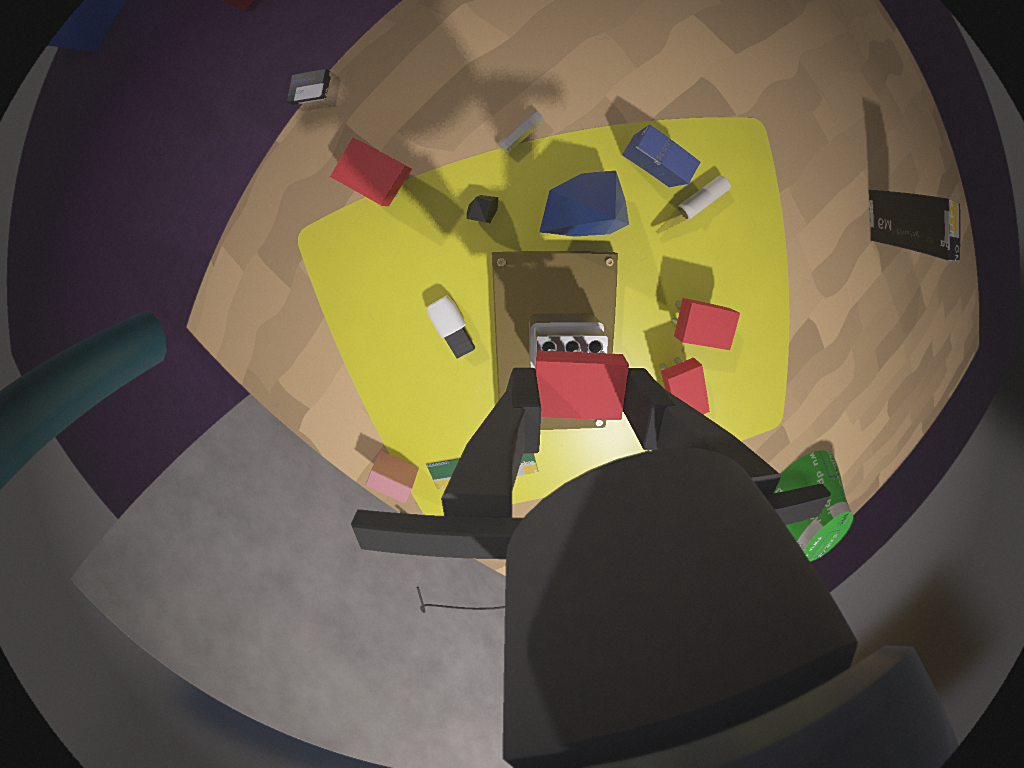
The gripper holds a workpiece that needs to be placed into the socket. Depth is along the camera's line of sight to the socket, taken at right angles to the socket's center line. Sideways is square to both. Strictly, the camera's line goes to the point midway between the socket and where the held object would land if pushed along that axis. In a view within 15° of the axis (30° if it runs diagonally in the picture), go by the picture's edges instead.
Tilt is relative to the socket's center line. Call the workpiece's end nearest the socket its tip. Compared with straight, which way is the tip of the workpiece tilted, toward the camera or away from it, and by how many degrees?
Away from the camera, 4.3°
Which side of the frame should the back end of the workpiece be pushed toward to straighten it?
Right
